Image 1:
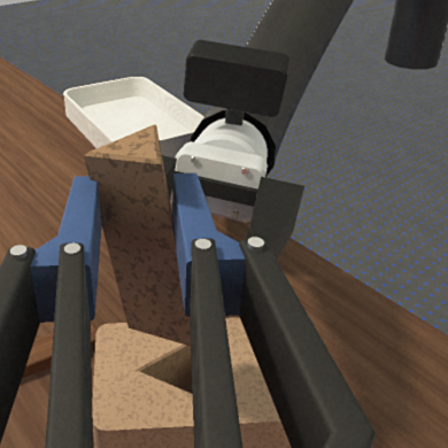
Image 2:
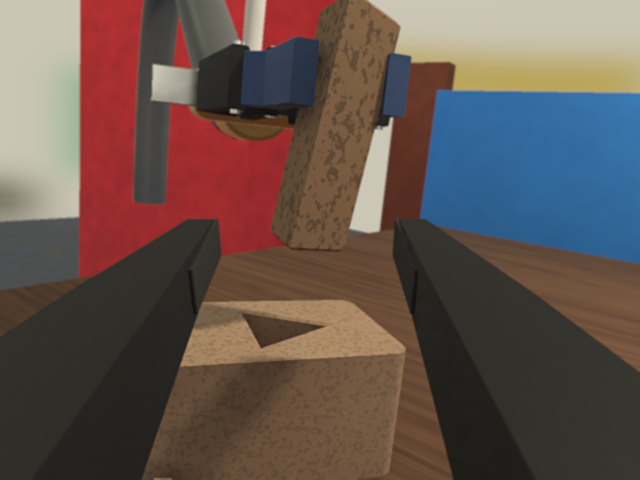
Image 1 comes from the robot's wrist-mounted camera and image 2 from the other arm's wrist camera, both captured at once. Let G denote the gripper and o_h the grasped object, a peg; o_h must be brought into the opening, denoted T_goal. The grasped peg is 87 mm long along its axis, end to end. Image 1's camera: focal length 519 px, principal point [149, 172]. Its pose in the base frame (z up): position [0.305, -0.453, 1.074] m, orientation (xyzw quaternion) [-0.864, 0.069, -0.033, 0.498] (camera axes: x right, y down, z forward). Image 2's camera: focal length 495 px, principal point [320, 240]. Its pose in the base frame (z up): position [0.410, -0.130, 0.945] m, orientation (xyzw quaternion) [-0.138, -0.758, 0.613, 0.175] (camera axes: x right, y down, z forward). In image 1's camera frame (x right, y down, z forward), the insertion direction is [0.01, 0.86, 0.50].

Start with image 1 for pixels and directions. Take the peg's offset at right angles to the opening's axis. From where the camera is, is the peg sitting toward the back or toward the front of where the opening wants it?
front
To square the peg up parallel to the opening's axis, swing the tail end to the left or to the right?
Right
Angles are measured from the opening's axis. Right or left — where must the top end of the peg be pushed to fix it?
It must be pushed to the right.
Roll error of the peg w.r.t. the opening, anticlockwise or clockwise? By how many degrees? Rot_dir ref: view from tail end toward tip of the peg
Clockwise, 1°
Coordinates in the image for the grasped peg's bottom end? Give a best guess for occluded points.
[169, 324]
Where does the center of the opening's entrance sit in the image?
[183, 367]
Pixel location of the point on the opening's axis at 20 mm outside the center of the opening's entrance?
[184, 337]
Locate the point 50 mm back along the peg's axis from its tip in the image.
[150, 230]
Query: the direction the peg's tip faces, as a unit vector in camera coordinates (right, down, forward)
[0.16, 0.85, 0.50]
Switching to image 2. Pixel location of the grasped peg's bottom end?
[301, 245]
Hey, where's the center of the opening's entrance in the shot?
[277, 326]
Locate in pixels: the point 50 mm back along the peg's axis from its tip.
[333, 112]
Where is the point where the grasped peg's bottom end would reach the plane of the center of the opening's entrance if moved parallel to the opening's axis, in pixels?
[293, 323]
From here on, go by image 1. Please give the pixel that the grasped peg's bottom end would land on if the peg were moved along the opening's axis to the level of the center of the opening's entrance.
[169, 372]
